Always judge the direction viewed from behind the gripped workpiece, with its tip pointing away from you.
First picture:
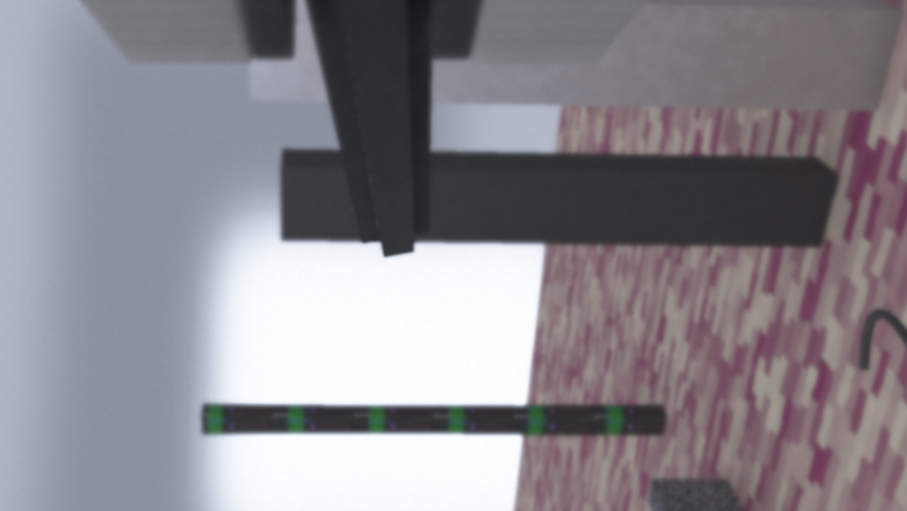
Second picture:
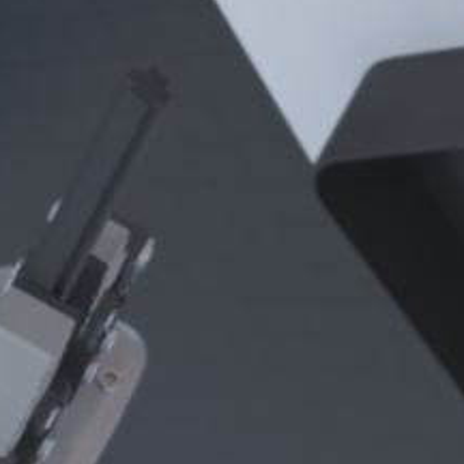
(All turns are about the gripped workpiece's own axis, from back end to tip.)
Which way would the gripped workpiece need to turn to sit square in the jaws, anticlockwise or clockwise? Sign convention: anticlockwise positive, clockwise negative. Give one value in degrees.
-10
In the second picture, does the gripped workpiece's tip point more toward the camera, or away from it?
Toward
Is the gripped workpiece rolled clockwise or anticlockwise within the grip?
Anticlockwise
